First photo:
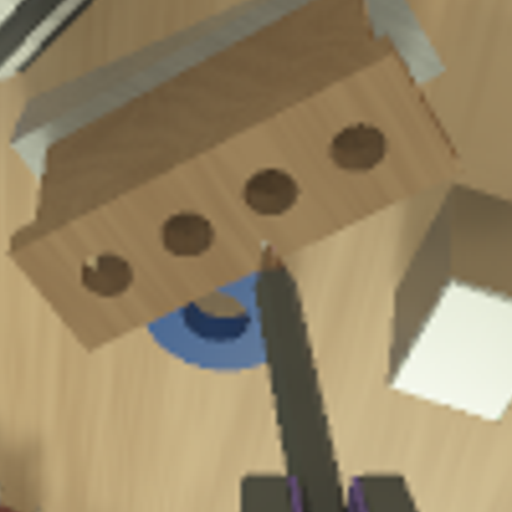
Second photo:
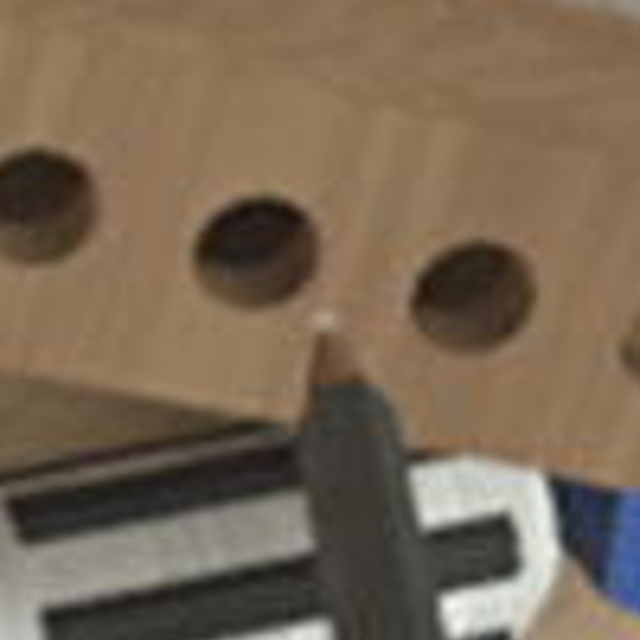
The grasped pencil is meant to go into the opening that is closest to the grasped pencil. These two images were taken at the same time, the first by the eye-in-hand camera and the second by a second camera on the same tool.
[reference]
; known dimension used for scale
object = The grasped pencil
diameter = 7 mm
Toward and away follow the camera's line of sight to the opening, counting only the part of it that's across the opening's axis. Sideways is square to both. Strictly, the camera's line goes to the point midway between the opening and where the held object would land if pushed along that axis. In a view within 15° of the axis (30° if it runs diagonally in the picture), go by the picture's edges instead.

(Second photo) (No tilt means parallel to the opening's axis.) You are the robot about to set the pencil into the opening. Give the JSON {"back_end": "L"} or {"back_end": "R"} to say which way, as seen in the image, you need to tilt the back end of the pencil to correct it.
{"back_end": "R"}
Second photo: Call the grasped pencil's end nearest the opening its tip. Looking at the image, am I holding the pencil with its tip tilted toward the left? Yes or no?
No
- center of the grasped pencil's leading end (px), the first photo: (266, 241)
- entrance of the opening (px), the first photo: (270, 192)
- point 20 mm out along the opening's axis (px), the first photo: (277, 258)
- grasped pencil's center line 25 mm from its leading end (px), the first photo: (282, 320)
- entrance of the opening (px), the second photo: (257, 254)
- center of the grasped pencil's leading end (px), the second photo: (323, 315)
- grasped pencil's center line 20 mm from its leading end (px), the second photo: (353, 464)
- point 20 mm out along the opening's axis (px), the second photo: (308, 385)
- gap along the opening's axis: 11.4 mm
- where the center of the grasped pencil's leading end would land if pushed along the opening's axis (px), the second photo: (293, 243)
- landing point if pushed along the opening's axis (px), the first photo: (263, 204)
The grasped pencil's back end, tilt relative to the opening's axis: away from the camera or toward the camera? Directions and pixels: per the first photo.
toward
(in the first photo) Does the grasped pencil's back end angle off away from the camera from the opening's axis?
no
